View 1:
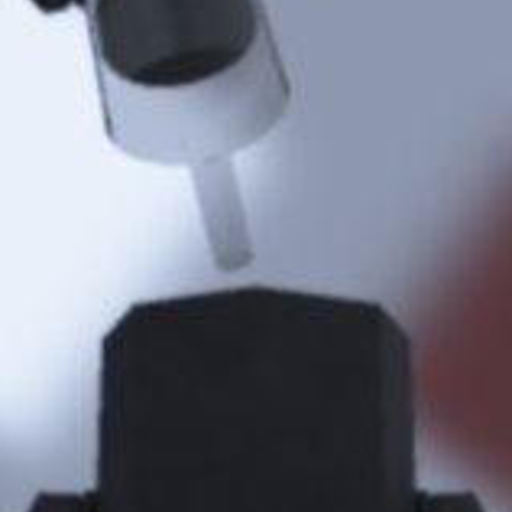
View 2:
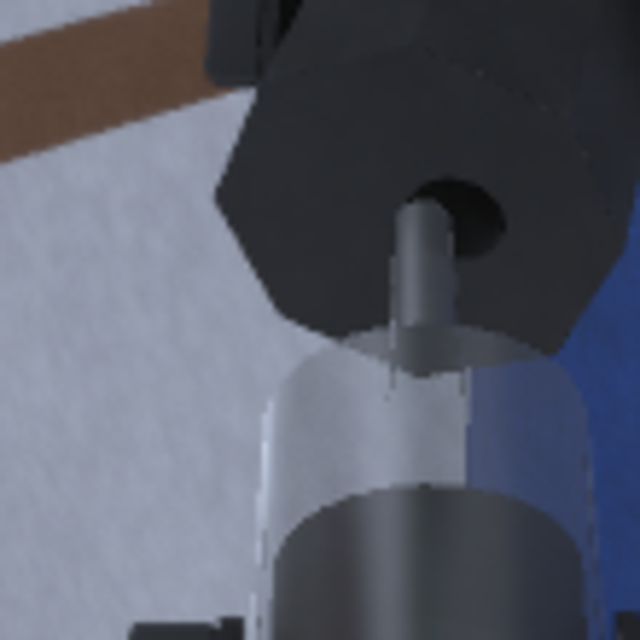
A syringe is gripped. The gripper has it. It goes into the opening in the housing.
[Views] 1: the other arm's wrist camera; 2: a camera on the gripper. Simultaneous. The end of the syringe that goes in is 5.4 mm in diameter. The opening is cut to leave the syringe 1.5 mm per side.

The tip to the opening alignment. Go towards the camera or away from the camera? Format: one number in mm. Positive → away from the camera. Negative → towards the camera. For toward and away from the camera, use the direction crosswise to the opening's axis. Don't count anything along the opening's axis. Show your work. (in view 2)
View 2: tip at (423, 220), opening at (455, 219)
View 1: tip at (234, 261), opening at (224, 335)
Let g be the gap along the axis, d the offset away from view 2's camera, and s the offset to the right in view 2
s ≈ -2.4 mm
In view 2 it looks 0.8 mm out along the axis: 0.63 g + 0.78 d + 0.01 s = 0.8
In view 1 it looks 7.9 mm out along the axis: 0.96 g - 0.28 d - 0.08 s = 7.9
Solving: g = 6.7 mm, d = -4.4 mm
=> 4.4

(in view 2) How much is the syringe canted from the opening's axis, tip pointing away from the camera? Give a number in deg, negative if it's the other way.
-3

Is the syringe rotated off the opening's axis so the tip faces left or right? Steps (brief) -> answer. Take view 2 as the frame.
Tip at (423, 220)
30 mm back along its center line: (427, 539)
If it were straight, that would be at (325, 497)
The difference has a component of 111.5 px right
At about 15.24 px/mm, that's 111.5 / 15.24 = 7.3 mm
Its back end leans asin(7.3 / 30) = 14° that way, so its tip points left
=> Left
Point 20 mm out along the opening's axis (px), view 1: (226, 172)
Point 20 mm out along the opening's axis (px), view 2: (401, 382)
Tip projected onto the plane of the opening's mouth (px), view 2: (441, 169)
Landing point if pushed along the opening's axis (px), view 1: (234, 321)

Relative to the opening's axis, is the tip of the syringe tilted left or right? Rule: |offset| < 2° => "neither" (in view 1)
Right

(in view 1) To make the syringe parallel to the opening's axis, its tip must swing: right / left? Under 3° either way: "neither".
Left
